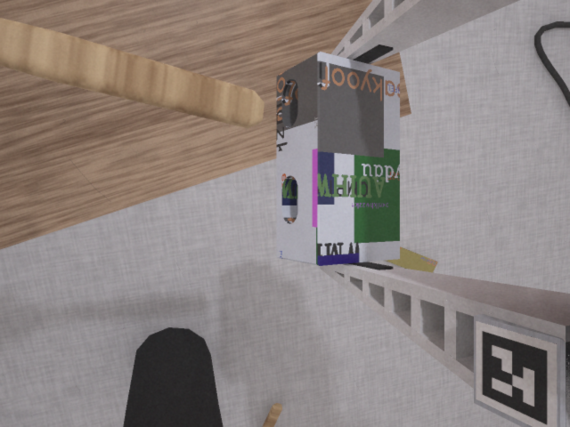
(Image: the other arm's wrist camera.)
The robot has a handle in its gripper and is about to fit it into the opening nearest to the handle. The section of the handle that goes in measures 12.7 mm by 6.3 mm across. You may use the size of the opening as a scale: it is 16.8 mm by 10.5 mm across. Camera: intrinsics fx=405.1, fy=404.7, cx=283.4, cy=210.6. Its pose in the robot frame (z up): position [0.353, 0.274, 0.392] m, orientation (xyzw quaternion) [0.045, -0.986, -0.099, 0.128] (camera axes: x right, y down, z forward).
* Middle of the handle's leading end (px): x=260, y=112
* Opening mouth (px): x=289, y=103
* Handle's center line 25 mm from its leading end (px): x=188, y=92
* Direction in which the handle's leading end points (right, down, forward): [0.85, 0.11, 0.52]
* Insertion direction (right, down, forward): [0.85, 0.00, 0.53]
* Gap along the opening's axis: 0.0114 m
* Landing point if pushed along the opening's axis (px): x=289, y=116
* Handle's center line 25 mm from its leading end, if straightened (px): x=187, y=101
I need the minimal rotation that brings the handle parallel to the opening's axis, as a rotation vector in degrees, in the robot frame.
[-2, -1, 6]
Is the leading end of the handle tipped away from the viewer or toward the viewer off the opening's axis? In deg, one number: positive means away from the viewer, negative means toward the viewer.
-2
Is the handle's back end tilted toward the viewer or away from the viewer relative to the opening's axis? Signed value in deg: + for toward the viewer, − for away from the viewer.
-2
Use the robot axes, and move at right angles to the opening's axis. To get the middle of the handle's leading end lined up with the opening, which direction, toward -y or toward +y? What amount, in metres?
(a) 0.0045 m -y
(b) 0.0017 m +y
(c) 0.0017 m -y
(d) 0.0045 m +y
a
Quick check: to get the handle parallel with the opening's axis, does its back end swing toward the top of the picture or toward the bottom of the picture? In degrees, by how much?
Down, 6°
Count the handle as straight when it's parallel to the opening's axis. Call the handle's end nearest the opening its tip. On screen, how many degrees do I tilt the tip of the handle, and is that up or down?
6°, up
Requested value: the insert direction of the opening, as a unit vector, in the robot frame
[-0.96, 0.00, -0.29]
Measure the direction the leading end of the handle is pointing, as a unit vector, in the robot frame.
[-0.96, 0.11, -0.27]
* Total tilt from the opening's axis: 6°
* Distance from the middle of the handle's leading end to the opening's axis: 0.0045 m
